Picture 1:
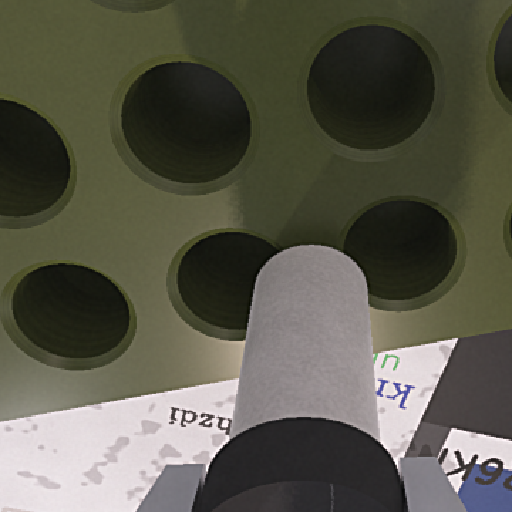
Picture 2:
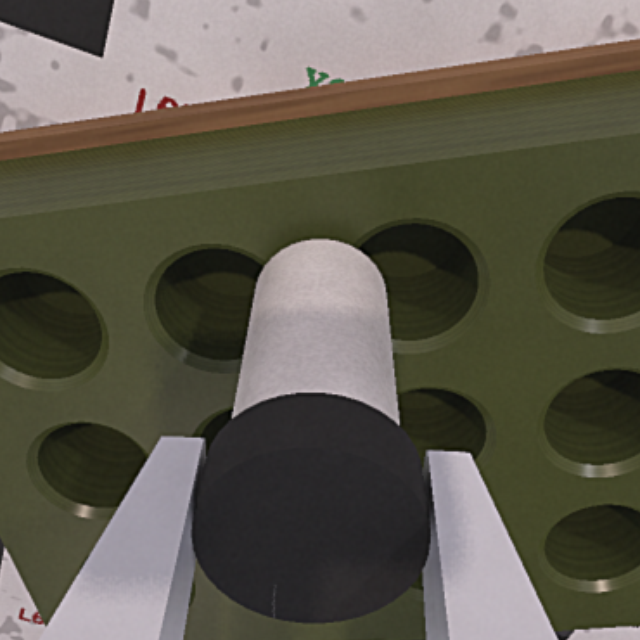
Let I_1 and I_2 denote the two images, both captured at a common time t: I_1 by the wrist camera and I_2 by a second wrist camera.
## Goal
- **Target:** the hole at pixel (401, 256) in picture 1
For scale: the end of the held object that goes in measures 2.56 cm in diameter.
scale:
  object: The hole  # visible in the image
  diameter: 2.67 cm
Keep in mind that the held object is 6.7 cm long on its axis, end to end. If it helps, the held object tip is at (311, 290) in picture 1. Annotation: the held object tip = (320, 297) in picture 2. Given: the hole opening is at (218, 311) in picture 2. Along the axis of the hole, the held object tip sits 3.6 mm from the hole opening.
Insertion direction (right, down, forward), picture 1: [-0.06, -0.43, 0.90]
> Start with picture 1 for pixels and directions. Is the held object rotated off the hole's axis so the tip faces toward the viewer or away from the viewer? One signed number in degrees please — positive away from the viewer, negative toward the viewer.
-2.1
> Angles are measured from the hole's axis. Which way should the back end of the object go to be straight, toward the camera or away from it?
Toward the camera, by 2.1°.
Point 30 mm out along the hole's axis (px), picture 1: (417, 332)
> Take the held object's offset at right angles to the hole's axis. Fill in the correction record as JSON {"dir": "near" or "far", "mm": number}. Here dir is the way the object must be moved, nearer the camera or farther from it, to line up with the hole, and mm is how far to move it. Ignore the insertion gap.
{"dir": "near", "mm": 5}
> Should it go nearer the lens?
Yes
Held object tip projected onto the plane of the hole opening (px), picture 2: (321, 288)
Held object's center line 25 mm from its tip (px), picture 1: (308, 363)
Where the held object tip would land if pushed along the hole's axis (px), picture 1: (311, 282)
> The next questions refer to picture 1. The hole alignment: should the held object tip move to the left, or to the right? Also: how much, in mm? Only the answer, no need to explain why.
21 mm right
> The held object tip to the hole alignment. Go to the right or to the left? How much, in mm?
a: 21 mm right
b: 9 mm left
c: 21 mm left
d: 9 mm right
a
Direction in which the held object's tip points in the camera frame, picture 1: [-0.05, -0.47, 0.88]
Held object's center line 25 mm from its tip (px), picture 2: (317, 366)
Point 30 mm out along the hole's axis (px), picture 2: (195, 400)
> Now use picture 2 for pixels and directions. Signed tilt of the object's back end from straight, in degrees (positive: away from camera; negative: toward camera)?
-2.3°
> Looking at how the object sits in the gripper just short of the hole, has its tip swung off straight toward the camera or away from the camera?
Its tip has swung 2.3° away from the camera.
